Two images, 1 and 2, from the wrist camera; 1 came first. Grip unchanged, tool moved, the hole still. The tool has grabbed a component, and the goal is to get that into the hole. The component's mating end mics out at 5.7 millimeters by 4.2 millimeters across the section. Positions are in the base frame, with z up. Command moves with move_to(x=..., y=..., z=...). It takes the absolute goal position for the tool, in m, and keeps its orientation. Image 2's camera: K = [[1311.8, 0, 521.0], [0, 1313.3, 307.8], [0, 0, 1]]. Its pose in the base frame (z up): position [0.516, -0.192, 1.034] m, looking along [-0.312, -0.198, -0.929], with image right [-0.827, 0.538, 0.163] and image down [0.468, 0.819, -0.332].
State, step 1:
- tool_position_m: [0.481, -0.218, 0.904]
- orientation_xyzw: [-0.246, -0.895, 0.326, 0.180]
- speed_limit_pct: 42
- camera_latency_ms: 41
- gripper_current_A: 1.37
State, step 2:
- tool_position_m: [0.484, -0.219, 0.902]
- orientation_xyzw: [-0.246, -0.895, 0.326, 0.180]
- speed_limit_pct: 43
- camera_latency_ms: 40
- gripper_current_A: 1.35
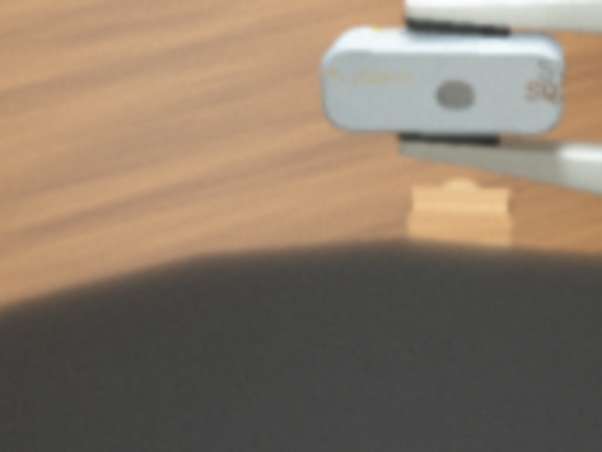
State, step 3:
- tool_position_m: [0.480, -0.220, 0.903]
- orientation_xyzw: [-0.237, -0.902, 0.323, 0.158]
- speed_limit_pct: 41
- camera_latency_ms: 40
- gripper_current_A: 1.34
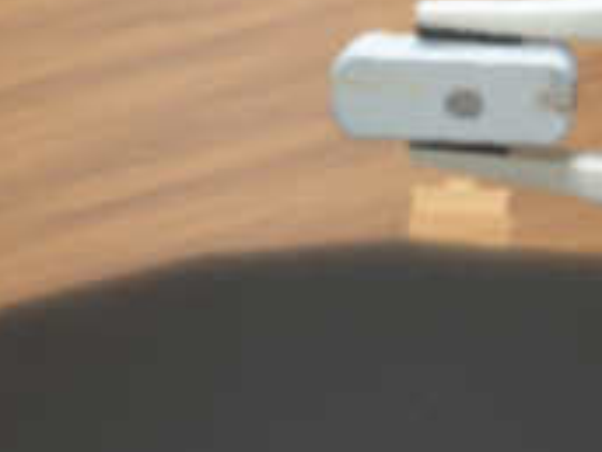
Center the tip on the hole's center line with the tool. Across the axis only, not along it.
move_to(x=0.480, y=-0.226, z=0.906)
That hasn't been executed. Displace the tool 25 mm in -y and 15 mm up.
move_to(x=0.480, y=-0.245, z=0.918)
